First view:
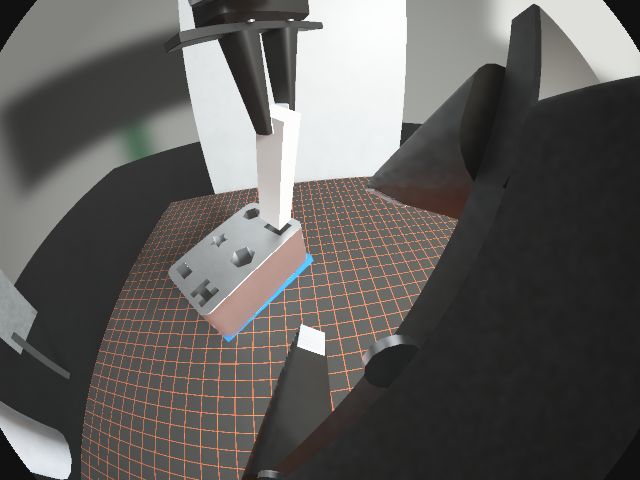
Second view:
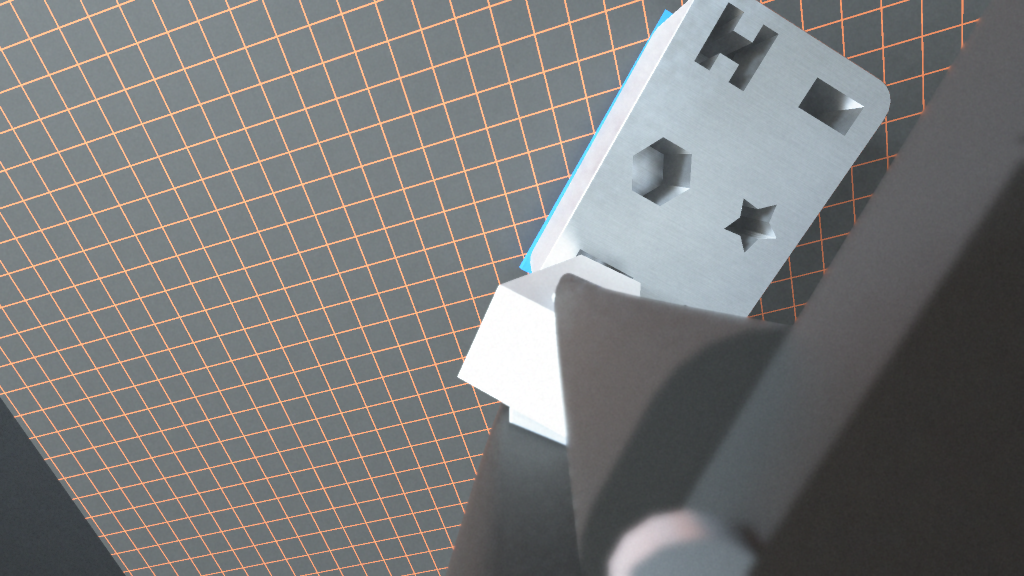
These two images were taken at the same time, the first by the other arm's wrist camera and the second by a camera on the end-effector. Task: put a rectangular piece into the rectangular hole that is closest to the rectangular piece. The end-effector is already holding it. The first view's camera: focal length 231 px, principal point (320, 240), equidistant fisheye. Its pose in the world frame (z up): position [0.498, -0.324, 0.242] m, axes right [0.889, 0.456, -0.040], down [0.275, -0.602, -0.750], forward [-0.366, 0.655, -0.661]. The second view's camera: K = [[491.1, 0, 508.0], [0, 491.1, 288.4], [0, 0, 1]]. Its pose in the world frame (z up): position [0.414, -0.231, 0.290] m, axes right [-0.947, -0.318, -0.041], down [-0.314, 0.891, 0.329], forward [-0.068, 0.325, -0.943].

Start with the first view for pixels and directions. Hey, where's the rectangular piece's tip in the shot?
(275, 218)
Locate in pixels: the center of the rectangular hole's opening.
(277, 226)
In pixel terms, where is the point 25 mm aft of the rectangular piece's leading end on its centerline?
(275, 201)
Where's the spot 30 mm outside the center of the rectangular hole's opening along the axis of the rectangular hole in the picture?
(271, 203)
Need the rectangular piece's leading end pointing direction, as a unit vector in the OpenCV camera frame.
[-0.15, 0.56, 0.81]
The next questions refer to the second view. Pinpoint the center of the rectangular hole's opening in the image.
(595, 282)
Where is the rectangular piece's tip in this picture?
(600, 289)
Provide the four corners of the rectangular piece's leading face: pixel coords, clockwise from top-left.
(581, 254), (640, 282), (619, 324), (561, 295)
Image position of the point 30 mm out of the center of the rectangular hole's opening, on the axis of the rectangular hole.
(609, 303)
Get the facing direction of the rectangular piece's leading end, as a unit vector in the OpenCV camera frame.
[0.26, -0.11, 0.96]
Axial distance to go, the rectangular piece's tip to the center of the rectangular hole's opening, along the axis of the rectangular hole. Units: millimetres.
10.3 mm
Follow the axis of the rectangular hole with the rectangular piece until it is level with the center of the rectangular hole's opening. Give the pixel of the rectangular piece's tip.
(595, 282)
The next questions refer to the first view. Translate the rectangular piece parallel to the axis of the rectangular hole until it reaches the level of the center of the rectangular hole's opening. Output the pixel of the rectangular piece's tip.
(277, 226)
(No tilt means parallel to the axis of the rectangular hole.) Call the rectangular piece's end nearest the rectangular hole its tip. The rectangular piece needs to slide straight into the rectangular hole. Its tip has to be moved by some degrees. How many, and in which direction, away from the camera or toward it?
14 degrees, toward the camera.
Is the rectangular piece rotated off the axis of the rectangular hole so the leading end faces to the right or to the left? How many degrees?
10° left
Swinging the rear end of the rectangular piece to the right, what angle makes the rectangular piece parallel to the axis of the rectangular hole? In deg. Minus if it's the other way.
-10
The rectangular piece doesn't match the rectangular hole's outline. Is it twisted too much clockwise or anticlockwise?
anticlockwise
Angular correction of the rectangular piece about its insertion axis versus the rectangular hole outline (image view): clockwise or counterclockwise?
clockwise
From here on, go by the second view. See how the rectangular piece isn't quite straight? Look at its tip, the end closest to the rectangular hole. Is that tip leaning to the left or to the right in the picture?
Right
